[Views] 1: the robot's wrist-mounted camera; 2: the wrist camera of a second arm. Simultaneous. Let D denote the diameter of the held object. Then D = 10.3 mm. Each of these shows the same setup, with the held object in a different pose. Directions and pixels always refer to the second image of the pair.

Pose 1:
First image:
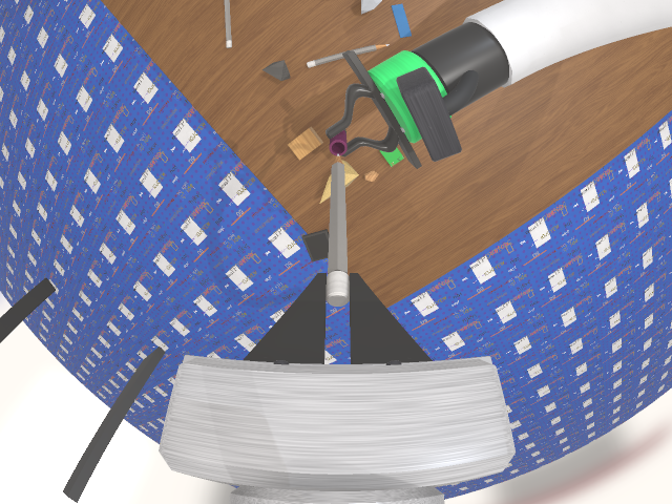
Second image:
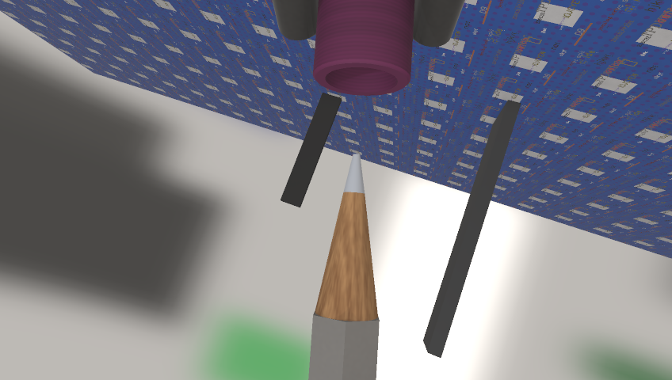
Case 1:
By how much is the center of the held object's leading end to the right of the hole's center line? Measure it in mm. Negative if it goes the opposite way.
0.0
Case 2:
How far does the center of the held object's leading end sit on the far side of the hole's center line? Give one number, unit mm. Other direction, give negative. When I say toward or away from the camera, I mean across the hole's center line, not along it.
0.0
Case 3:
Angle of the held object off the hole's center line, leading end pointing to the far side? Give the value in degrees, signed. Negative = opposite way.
0
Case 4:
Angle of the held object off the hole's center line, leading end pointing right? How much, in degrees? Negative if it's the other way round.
0
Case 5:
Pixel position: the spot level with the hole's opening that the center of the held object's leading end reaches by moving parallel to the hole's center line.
(361, 81)

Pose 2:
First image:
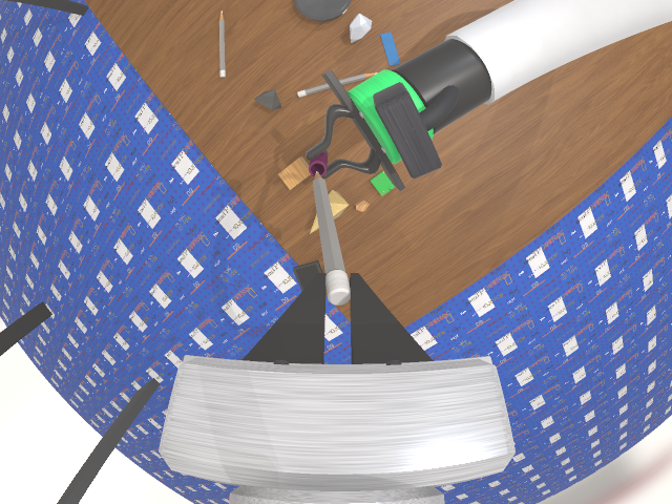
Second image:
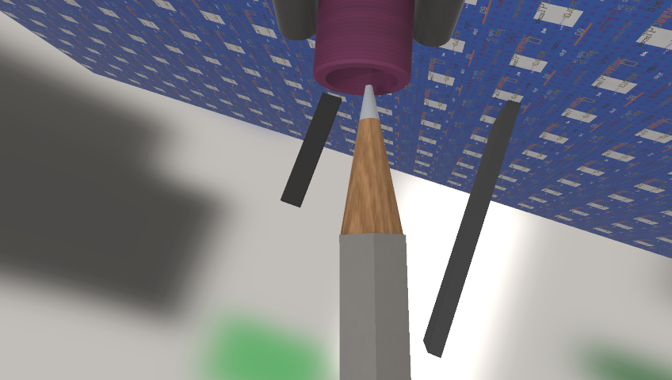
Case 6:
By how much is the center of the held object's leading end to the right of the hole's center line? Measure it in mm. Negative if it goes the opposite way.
1.2
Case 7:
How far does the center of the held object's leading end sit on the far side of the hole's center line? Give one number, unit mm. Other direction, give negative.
1.5
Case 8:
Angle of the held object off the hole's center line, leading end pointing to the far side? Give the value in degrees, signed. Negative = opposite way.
6
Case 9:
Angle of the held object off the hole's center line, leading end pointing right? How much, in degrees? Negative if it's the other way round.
-4
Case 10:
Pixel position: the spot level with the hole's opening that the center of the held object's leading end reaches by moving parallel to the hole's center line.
(368, 84)

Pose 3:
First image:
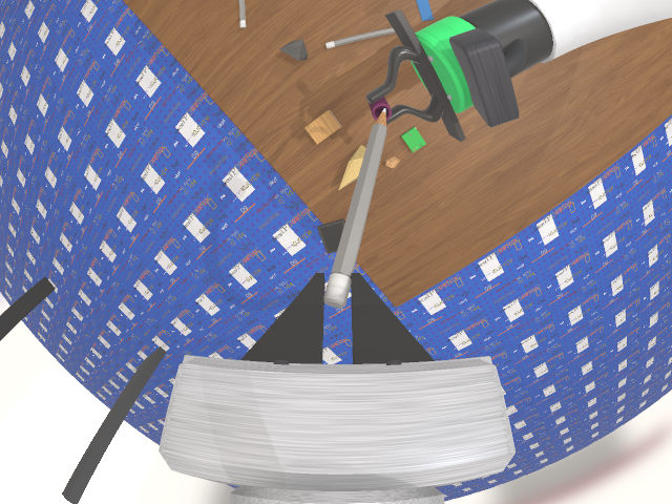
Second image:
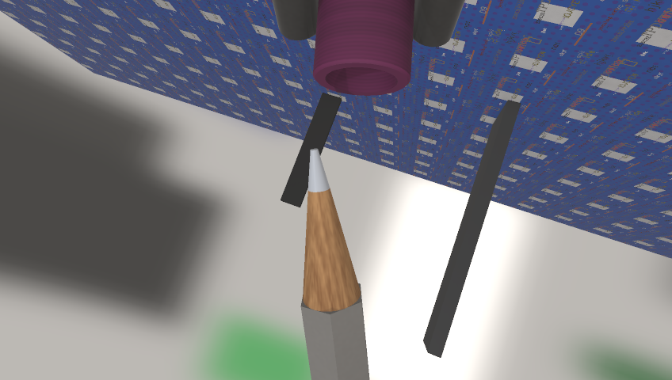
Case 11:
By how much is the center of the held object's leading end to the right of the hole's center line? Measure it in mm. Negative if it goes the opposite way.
-6.0
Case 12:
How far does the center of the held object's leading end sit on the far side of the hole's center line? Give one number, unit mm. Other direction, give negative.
-3.7
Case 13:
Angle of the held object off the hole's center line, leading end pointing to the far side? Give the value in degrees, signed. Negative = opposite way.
-23
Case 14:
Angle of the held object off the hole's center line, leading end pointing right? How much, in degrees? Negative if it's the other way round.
-10
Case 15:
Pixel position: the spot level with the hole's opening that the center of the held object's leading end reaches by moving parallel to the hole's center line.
(320, 69)

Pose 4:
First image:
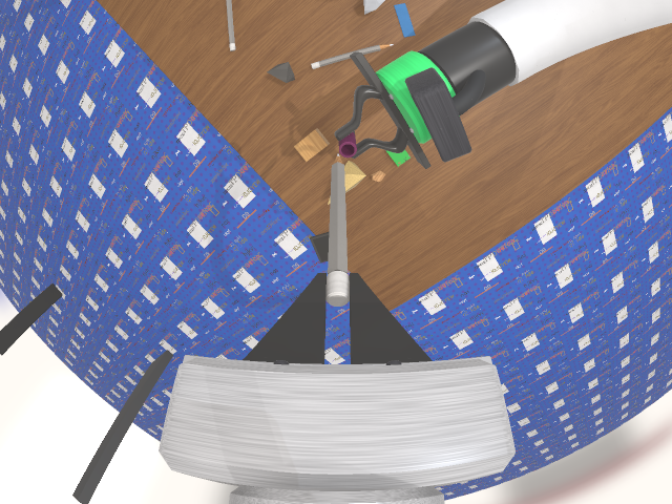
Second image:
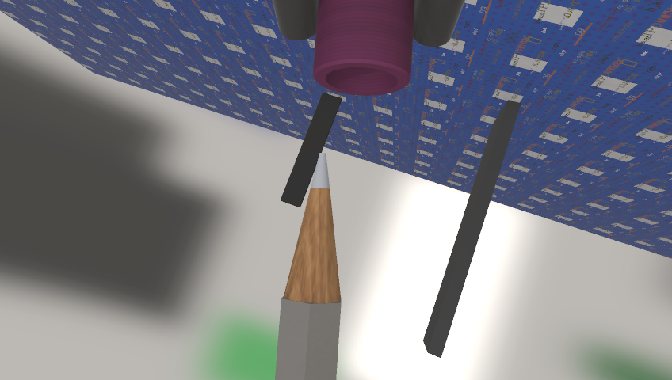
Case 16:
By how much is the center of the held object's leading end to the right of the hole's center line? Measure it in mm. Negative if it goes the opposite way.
-5.2
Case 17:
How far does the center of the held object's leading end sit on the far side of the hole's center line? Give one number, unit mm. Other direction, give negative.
5.9
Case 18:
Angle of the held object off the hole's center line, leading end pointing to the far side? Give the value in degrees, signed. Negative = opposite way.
0
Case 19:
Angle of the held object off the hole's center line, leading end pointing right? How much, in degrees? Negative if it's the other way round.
0
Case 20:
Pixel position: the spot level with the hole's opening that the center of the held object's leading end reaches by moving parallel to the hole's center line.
(327, 91)

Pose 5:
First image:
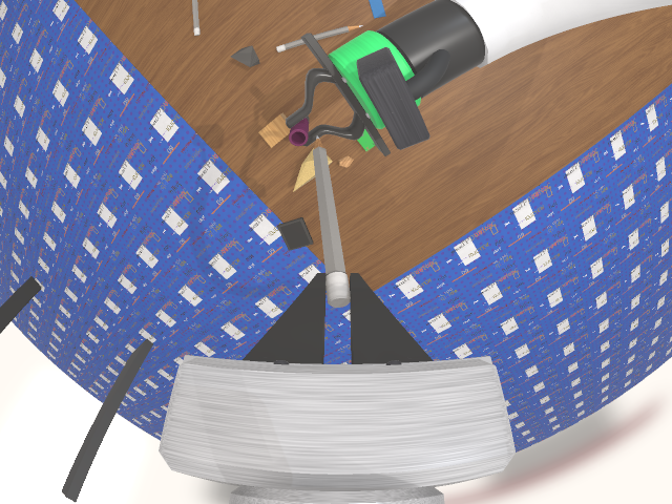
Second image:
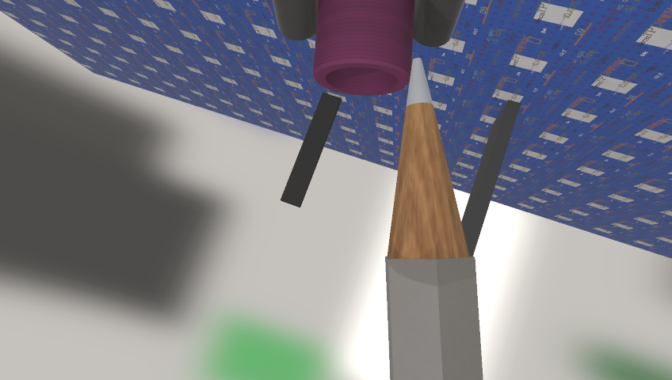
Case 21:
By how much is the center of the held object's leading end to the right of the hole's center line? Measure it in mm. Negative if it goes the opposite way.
7.1
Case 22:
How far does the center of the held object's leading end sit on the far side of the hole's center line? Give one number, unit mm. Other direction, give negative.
-12.5
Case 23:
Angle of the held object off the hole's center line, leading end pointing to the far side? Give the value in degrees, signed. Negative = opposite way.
1
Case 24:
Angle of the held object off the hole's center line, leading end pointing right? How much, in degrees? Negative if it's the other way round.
-6
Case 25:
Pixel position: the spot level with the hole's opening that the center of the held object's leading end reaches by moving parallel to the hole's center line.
(417, 45)
